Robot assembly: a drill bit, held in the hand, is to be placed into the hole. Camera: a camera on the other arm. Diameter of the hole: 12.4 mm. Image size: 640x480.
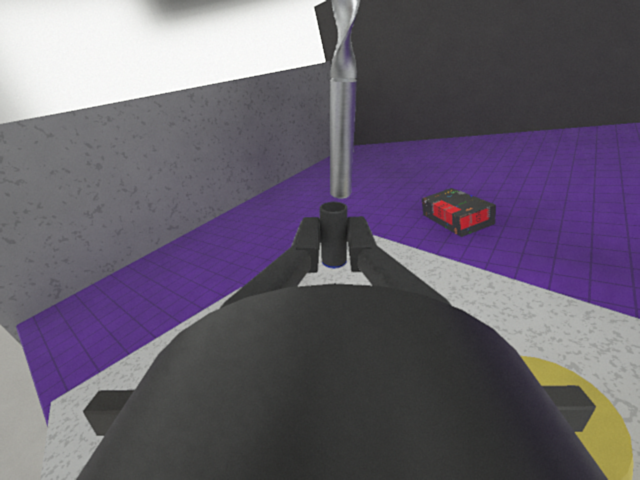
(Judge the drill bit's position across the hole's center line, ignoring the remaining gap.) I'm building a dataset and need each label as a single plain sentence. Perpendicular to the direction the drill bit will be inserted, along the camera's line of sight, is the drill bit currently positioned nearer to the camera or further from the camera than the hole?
It is positioned further from the camera.
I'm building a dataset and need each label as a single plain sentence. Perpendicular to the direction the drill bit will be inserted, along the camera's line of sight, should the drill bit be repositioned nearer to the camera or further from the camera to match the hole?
It should be repositioned nearer to the camera.
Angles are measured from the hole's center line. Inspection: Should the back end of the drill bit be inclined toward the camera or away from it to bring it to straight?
The back end should be inclined 5° away from the camera.
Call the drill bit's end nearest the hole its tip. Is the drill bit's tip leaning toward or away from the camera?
It's leaning away from the camera.
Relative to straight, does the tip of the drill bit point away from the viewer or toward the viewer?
away
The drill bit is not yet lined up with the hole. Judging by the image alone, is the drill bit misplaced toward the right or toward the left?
Toward the right
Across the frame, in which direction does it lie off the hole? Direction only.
right
